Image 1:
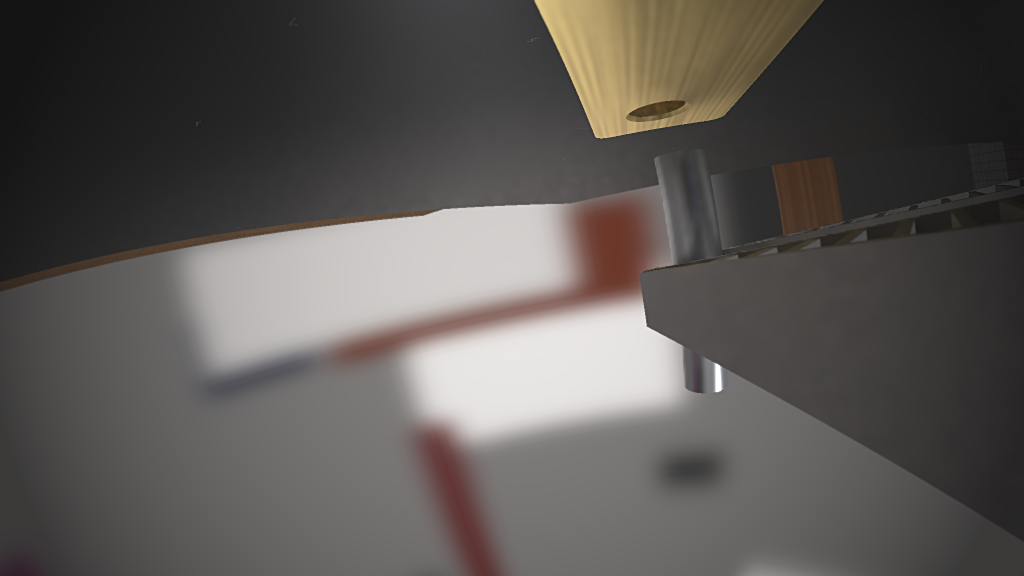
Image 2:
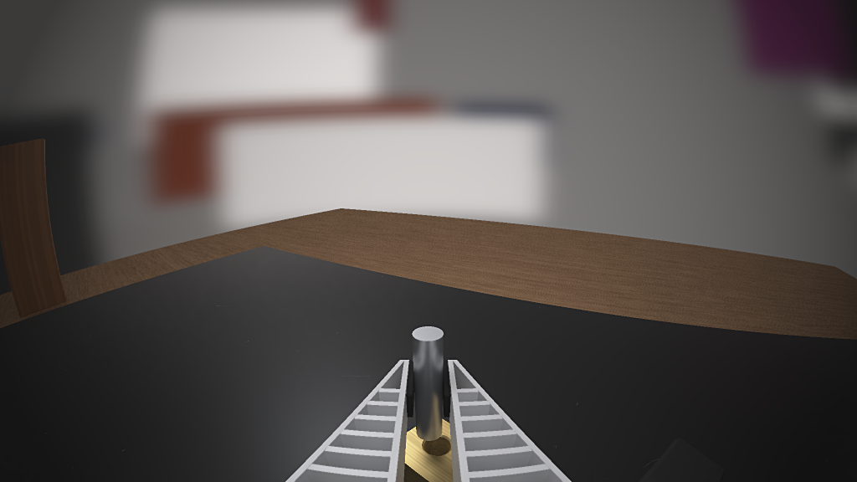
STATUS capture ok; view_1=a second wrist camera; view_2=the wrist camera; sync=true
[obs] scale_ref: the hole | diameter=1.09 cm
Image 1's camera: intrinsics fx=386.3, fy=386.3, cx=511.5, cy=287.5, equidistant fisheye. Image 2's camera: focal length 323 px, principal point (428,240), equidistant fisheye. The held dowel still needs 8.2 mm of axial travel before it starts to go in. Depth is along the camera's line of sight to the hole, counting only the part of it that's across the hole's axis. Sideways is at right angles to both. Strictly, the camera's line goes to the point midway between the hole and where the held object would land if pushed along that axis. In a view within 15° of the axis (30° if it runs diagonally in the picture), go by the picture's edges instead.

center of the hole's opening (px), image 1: (658,111)
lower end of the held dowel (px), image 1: (679,154)
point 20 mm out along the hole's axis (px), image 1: (682,217)
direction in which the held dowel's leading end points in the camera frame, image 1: [-0.19, -0.97, -0.14]
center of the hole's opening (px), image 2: (437,444)
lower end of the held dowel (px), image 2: (429,431)
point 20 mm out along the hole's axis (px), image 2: (438,411)
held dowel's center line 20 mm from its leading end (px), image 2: (428,394)
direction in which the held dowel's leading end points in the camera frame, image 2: [0.01, 0.98, 0.21]
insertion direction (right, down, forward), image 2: [0.00, 0.97, 0.24]
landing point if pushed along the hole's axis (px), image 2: (429,444)
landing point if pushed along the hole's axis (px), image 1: (669,113)

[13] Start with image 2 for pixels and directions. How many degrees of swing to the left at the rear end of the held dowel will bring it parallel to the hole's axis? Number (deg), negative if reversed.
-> -1

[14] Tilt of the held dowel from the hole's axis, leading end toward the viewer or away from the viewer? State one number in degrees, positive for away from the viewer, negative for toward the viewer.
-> -1

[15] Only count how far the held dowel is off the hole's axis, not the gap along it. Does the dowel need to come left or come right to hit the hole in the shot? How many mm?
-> Right, 3.3 mm

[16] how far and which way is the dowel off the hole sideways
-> 3.3 mm left
